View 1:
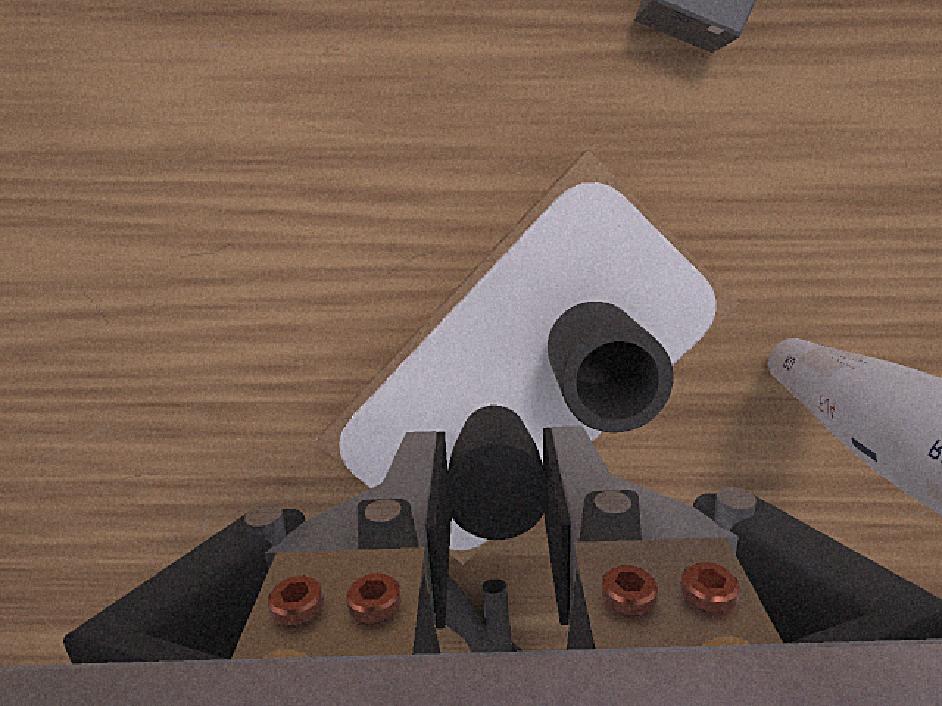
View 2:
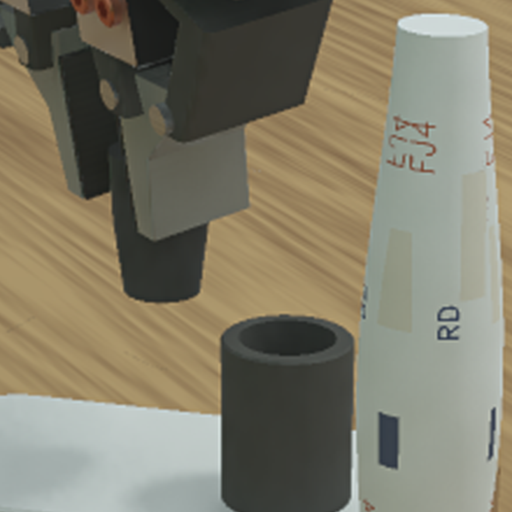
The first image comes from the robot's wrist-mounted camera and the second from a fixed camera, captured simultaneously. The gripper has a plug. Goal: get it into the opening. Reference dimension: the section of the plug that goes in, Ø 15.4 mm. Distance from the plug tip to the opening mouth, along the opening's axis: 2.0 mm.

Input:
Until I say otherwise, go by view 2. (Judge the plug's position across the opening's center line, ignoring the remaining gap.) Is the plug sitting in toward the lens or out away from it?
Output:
out
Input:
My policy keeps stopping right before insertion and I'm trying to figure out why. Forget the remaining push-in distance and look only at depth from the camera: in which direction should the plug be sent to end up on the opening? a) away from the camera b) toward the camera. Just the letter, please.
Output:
b
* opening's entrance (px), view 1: (617, 381)
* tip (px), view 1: (494, 436)
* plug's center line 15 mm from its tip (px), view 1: (495, 469)
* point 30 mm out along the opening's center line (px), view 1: (660, 442)
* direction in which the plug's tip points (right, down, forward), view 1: [0.02, -0.25, 0.97]
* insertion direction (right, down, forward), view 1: [0.02, -0.25, 0.97]
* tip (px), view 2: (162, 289)
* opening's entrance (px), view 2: (287, 337)
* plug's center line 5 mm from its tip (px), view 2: (161, 260)
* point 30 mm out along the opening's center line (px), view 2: (289, 154)
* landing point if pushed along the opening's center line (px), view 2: (162, 301)
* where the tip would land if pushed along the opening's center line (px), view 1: (493, 432)
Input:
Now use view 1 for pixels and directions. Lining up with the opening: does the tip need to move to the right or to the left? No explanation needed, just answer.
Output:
right
